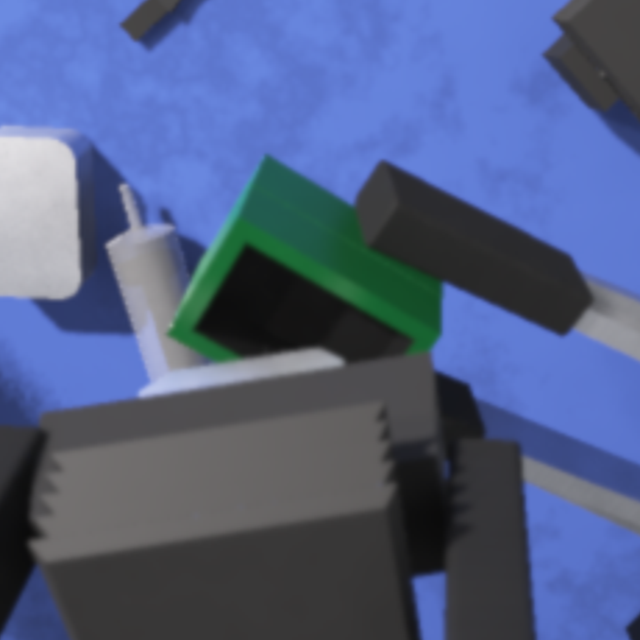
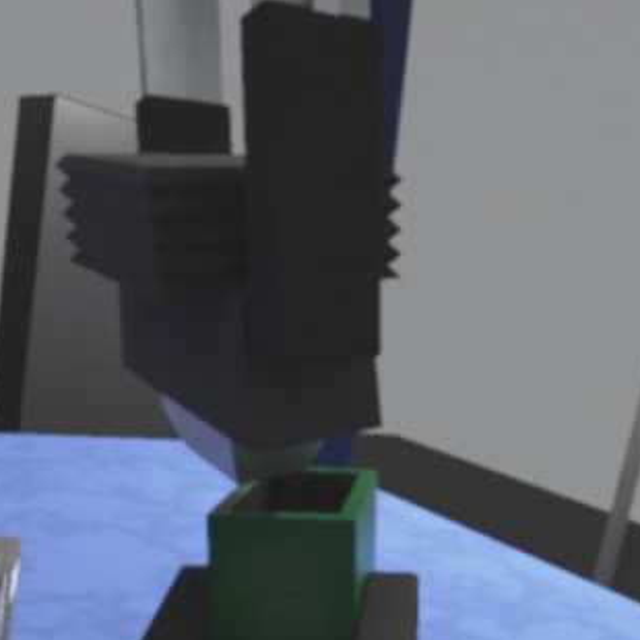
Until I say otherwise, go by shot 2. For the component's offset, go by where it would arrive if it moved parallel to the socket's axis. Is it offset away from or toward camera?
Away
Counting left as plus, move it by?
-10.4 mm
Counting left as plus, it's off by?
10.4 mm
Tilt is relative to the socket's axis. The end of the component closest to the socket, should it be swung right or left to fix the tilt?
It should be swung left.
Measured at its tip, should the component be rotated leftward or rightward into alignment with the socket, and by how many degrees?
Leftward, 2.1°
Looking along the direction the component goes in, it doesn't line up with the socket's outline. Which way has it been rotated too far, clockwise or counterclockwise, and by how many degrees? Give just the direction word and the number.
counterclockwise 39.1
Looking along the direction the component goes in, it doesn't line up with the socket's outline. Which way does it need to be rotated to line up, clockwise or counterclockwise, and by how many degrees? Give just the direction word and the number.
clockwise 39.1
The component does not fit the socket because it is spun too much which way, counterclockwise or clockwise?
counterclockwise
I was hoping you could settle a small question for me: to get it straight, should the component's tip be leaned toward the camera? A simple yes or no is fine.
Yes
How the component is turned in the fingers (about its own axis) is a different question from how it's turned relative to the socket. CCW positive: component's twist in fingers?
+6.7°
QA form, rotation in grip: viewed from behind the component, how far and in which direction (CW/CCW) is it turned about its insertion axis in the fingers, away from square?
6.7° CCW
